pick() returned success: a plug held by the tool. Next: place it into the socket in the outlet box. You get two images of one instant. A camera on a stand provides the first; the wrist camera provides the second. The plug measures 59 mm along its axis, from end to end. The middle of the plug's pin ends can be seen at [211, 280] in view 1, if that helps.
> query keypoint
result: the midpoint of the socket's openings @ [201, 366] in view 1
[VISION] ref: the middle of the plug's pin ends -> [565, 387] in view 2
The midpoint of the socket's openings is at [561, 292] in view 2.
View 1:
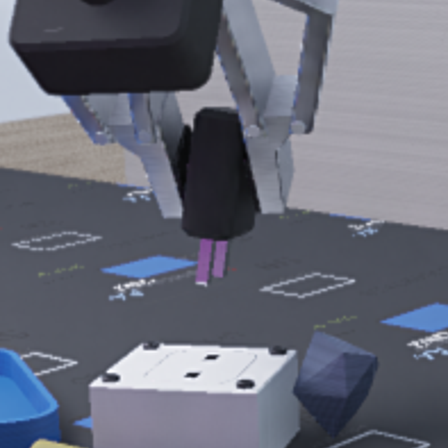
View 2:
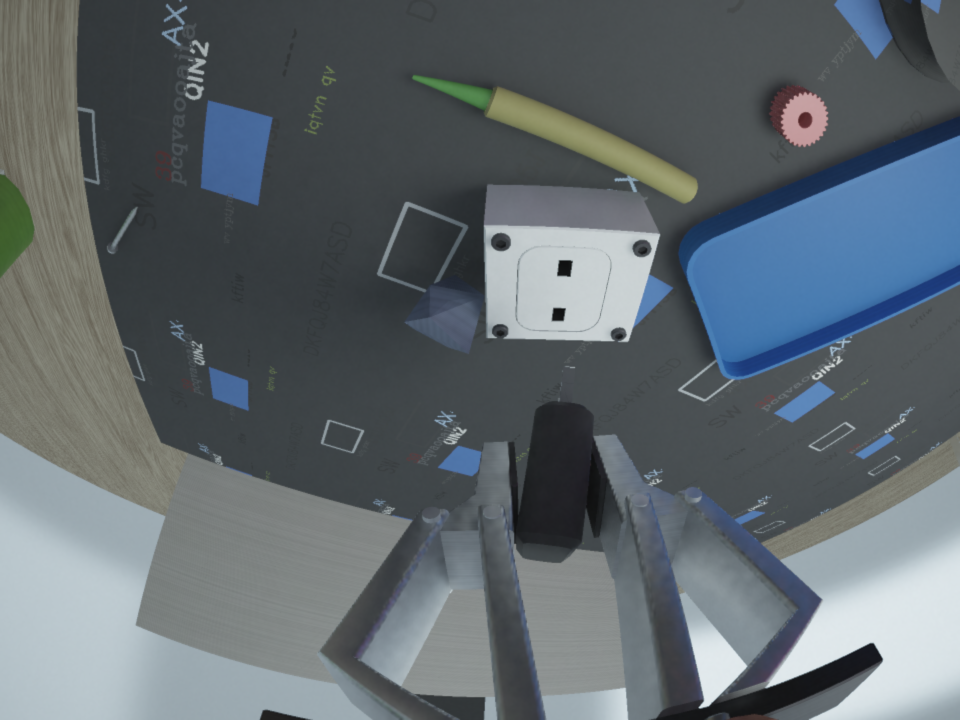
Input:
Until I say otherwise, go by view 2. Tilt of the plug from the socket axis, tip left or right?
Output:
right
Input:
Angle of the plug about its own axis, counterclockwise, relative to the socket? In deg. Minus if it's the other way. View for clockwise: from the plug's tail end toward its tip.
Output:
2.4
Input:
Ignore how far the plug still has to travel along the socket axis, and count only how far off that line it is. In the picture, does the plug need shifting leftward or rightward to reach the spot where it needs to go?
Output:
It needs shifting rightward.
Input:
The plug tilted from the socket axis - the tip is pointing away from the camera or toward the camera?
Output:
toward
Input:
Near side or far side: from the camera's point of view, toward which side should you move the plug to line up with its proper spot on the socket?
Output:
Near side
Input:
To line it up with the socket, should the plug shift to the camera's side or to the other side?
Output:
the camera's side
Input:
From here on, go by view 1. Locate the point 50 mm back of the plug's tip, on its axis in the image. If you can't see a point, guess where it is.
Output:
[229, 137]
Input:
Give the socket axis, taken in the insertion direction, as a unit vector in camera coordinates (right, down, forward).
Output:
[0.01, 0.95, 0.32]
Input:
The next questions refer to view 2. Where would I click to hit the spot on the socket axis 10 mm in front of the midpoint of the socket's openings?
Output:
[563, 311]
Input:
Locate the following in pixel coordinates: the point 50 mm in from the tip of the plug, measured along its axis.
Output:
[548, 525]
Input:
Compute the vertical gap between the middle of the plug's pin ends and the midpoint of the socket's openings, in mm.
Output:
25.1 mm
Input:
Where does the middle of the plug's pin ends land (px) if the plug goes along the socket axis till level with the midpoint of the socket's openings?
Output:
[561, 335]
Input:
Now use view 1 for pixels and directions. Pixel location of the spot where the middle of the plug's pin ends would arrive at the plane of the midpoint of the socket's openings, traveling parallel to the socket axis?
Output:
[214, 348]
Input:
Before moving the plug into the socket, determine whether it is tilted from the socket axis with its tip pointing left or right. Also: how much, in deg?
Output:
left, 10.0°
